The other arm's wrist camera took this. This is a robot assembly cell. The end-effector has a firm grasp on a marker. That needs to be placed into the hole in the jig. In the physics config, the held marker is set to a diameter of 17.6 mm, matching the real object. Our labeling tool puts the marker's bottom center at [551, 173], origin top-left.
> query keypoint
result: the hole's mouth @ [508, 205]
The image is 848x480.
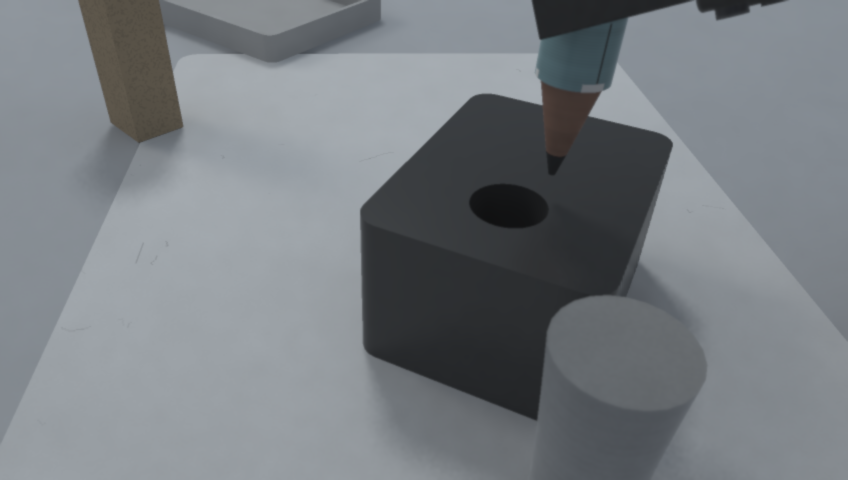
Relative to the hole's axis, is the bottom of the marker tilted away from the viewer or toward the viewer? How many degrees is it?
3 deg toward
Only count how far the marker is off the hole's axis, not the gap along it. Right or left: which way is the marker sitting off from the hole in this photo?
right
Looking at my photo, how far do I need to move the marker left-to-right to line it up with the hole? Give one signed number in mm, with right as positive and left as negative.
-9.3 mm
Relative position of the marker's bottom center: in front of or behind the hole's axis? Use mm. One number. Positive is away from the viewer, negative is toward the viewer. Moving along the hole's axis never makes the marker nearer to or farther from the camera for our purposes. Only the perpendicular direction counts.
6.9
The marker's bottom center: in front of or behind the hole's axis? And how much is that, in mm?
6.9 mm behind
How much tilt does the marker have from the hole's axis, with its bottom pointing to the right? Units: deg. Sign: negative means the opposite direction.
-2
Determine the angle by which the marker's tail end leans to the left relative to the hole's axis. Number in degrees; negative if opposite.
-2
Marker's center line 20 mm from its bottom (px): [568, 98]
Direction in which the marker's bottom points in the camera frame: [-0.08, 0.82, 0.57]
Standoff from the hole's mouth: 6.6 mm
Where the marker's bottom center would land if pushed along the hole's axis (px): [547, 195]
